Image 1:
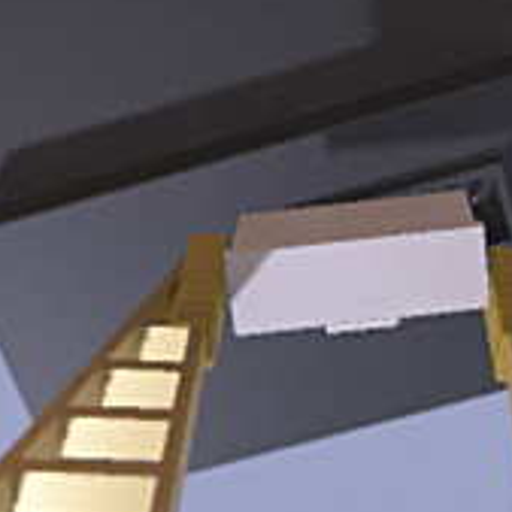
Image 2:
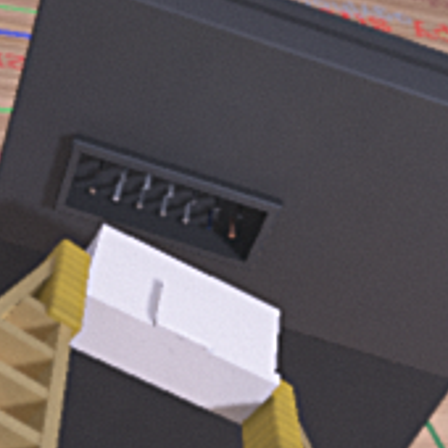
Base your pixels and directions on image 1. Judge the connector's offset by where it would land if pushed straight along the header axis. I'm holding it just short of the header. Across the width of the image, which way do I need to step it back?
To the right.

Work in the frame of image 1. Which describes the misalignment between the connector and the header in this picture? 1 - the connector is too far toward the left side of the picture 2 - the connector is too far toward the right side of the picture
1

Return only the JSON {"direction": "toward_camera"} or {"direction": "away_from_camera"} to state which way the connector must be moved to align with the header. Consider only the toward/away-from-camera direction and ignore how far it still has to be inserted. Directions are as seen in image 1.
{"direction": "away_from_camera"}

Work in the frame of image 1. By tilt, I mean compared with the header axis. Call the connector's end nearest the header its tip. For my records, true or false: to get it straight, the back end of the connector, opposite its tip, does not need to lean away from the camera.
False

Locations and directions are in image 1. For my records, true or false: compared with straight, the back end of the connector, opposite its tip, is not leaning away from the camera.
True

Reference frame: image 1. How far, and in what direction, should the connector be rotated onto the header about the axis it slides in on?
10 degrees counterclockwise

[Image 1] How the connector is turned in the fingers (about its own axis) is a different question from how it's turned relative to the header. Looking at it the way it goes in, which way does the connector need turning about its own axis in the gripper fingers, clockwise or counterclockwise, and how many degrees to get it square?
10° clockwise

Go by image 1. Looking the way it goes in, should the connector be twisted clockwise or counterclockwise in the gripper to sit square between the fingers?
It should be twisted clockwise in the gripper.
